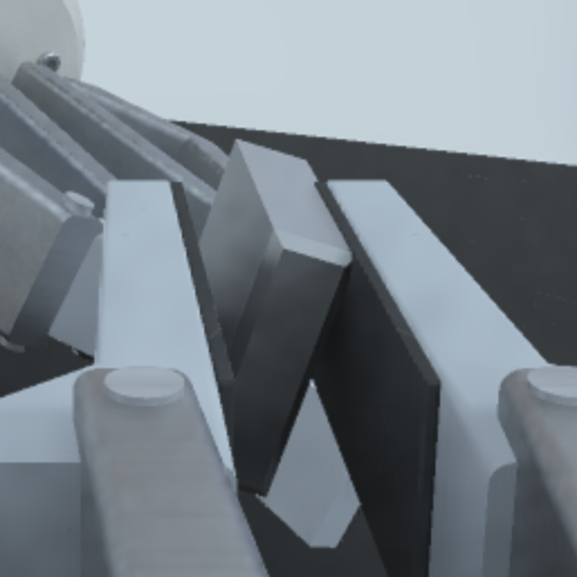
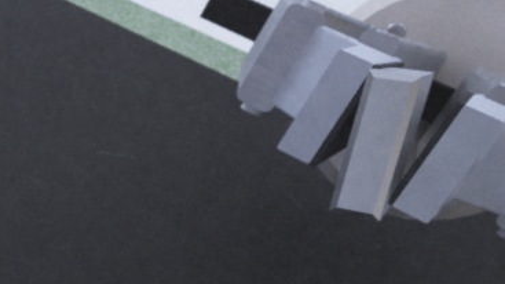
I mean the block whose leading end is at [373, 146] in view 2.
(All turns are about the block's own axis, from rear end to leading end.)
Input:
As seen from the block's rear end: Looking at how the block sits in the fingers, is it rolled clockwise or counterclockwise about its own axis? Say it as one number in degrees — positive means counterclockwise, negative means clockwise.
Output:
-17.5
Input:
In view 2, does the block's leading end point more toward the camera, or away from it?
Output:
toward
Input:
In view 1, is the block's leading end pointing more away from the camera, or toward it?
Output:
away
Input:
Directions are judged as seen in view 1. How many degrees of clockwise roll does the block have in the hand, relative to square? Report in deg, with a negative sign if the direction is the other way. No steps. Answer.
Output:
17.5
